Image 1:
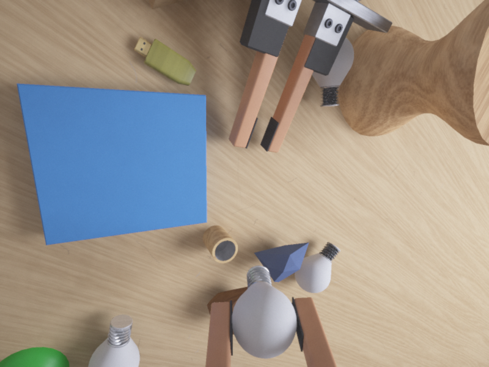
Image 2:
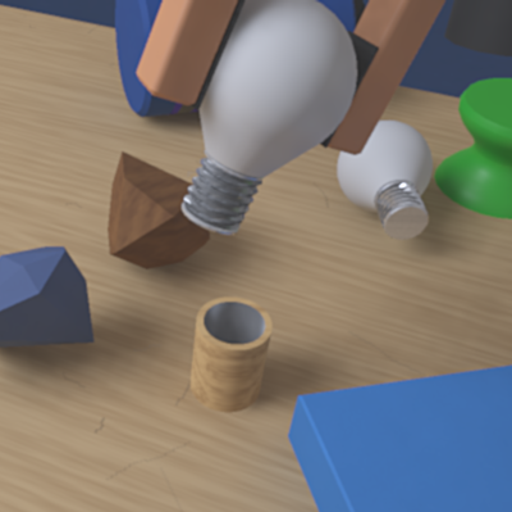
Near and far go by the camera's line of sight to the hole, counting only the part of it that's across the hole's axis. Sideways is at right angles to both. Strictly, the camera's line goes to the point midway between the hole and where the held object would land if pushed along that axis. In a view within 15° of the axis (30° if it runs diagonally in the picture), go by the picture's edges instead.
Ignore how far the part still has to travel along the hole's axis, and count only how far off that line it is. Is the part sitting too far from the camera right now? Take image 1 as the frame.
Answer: Yes
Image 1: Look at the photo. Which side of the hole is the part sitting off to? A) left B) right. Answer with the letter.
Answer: B
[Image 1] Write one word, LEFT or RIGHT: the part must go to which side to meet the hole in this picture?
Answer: LEFT
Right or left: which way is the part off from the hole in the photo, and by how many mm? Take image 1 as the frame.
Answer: Right, 7 mm
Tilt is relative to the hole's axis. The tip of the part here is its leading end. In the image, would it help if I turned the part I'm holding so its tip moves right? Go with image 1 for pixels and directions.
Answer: No
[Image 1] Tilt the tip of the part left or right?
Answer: Left
